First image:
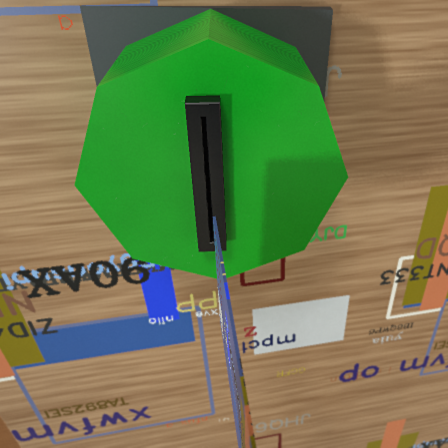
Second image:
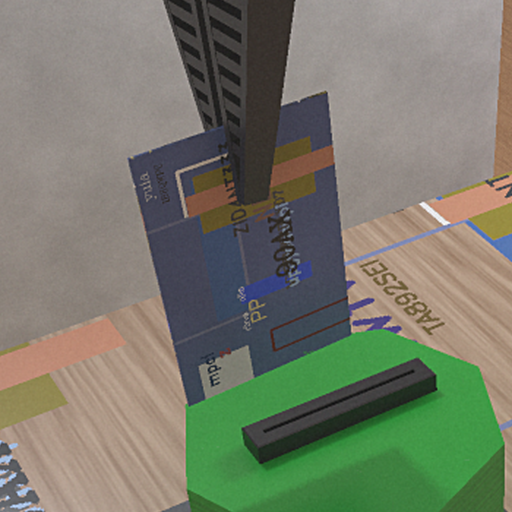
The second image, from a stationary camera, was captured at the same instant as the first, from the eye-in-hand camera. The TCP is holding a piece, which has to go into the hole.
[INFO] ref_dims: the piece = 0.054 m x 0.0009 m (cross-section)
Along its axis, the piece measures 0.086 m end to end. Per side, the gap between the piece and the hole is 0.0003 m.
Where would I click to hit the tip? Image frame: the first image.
(217, 274)
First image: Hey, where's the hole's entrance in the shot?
(208, 185)
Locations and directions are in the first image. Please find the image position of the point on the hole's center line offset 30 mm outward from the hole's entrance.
(206, 234)
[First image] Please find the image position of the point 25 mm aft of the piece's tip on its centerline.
(226, 331)
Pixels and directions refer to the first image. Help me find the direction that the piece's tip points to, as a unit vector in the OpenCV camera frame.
[-0.22, -0.61, 0.76]
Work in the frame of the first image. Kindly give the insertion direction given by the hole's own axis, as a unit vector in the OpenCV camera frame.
[-0.12, -0.56, 0.82]
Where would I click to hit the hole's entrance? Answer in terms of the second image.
(341, 399)
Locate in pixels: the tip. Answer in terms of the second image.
(272, 369)
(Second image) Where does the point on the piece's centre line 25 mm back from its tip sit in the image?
(261, 307)
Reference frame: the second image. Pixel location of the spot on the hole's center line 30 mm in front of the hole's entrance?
(334, 323)
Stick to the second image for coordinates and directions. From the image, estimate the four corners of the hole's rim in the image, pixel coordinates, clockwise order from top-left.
(265, 428), (411, 369), (413, 372), (267, 431)
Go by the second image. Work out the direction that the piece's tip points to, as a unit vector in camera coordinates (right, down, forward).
[-0.01, 0.72, 0.70]
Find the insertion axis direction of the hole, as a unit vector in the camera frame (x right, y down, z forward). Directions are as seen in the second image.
[0.00, 0.80, 0.60]
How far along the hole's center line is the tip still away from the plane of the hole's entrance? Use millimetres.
23.8 mm
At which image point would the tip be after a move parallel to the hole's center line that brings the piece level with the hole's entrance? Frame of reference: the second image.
(280, 430)
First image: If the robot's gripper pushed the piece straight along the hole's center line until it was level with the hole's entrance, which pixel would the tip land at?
(217, 233)
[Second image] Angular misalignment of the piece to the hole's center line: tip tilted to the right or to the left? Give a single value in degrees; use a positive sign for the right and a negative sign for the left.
+1
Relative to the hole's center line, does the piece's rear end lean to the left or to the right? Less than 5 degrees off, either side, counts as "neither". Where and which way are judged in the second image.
neither
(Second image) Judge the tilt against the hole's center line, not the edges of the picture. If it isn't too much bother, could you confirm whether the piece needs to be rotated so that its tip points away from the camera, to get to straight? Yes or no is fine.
No
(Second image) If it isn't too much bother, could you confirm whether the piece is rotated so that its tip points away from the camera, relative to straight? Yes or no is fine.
Yes
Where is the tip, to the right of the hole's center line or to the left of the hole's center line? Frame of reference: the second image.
Left
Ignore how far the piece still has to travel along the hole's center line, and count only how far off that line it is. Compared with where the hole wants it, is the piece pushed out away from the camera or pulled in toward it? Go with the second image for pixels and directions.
Pulled in
